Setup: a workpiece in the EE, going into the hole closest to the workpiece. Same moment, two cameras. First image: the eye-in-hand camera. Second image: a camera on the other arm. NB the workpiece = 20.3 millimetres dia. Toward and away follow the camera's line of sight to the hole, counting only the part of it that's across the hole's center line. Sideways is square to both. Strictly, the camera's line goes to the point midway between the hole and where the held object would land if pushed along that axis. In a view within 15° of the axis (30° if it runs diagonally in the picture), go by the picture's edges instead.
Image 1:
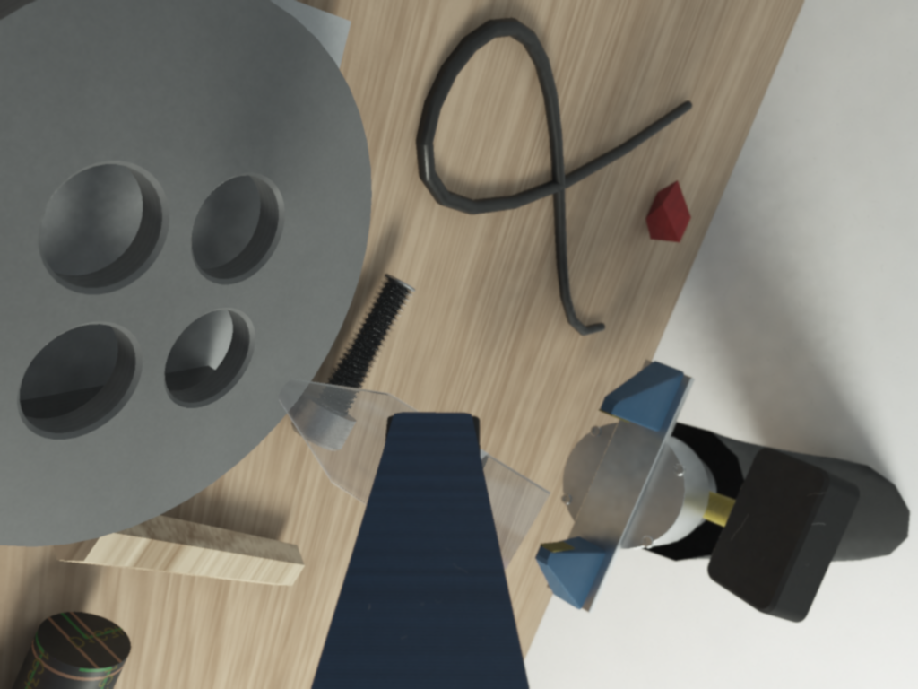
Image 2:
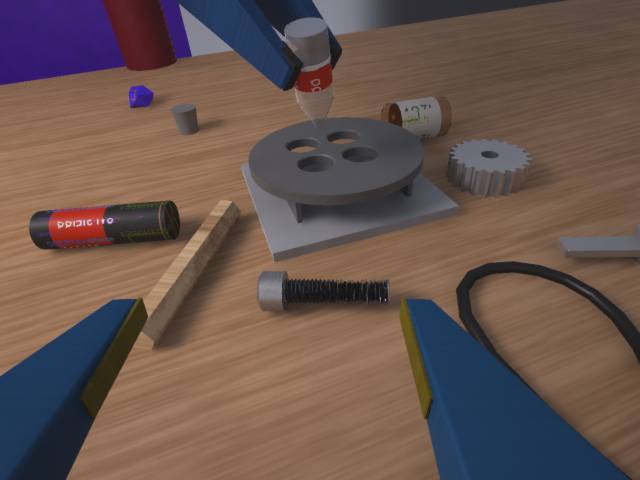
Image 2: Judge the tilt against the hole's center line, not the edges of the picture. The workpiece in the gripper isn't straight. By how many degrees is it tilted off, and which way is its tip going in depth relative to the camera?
13°, tip away from the camera
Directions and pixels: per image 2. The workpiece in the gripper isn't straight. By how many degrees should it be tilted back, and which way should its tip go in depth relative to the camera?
13°, tip toward the camera
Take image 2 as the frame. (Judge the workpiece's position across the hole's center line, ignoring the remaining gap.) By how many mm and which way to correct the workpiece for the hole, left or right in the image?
3.6 mm left
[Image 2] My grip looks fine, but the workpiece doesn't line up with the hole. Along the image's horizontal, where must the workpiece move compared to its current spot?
To the left of it.
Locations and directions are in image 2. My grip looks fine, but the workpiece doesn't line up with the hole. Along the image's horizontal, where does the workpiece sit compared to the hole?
To the right of it.
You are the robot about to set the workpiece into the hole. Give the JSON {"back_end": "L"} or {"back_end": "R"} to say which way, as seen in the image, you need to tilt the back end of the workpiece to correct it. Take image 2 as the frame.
{"back_end": "R"}
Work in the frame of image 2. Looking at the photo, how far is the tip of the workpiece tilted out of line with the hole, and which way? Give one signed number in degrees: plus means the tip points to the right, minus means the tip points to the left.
4°
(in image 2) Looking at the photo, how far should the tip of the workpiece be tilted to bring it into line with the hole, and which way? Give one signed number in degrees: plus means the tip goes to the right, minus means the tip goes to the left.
-4°
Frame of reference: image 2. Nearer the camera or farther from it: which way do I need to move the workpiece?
Nearer the camera.
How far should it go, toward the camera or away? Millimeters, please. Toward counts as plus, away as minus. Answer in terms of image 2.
+1.8 mm
